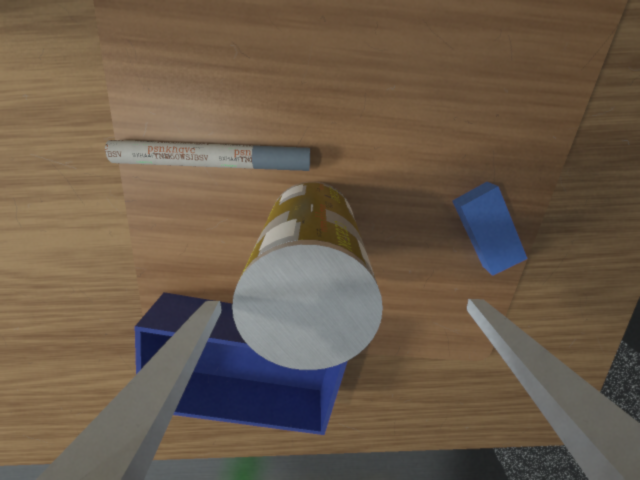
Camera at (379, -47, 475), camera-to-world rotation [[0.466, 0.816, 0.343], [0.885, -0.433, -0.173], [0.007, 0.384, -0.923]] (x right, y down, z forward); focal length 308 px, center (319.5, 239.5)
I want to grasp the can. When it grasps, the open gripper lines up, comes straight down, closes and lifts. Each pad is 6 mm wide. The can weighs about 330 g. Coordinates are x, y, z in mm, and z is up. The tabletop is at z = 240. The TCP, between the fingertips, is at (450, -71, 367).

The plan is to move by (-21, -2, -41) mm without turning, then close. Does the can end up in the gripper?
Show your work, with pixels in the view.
Open fingertips: (216, 231) and (416, 230)
Their height above the table: 87 mm
Way in: clear.
The fingers overlap it by 35 mm from their tips.
They meet a corner or a slope.
That's too steep for friction to hold.
Answer: No

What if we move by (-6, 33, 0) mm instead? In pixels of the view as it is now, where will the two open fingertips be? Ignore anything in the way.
(281, 259) and (544, 258)

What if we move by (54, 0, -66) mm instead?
(295, 307) and (447, 306)
